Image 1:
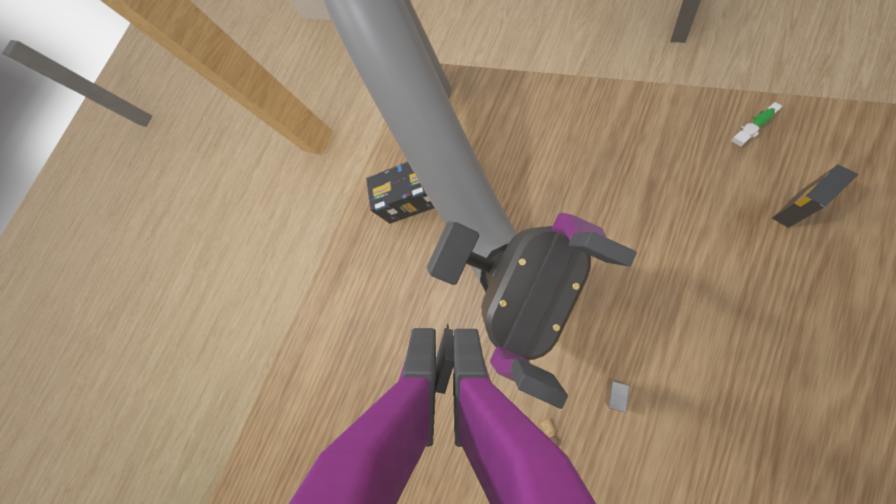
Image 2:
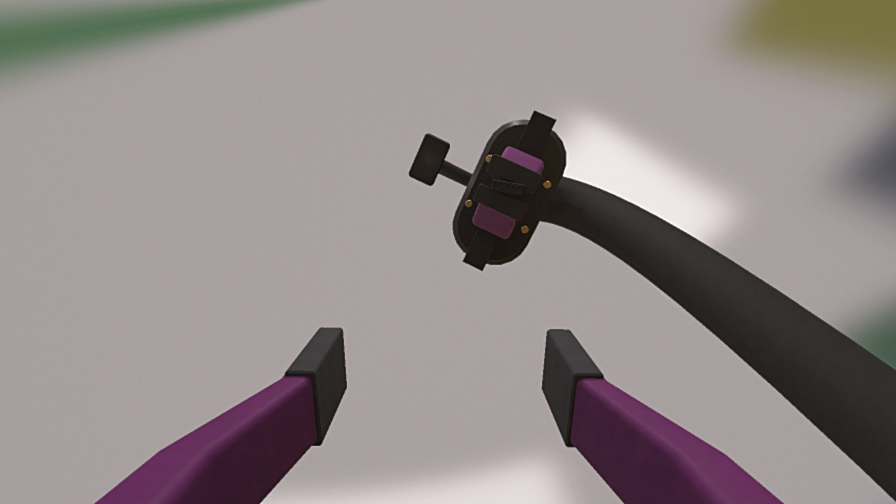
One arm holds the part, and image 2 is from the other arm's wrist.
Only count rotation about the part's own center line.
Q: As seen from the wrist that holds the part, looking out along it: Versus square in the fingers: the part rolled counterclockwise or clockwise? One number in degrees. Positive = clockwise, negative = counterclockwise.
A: 14
